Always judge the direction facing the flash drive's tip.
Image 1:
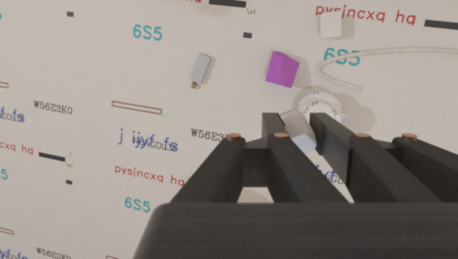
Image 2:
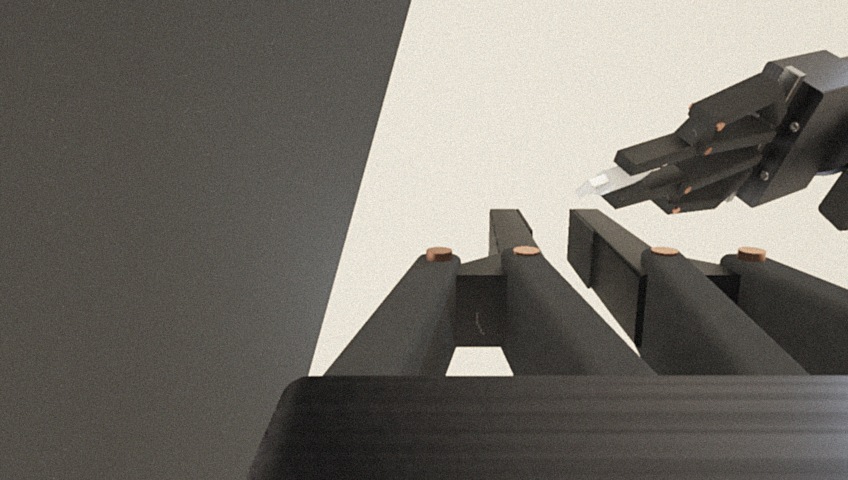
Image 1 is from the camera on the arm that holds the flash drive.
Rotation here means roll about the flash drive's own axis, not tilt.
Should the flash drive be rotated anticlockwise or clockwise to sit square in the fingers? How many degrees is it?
Anticlockwise, 24.0°
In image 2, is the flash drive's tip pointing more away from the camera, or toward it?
Toward
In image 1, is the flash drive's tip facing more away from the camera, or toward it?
Away
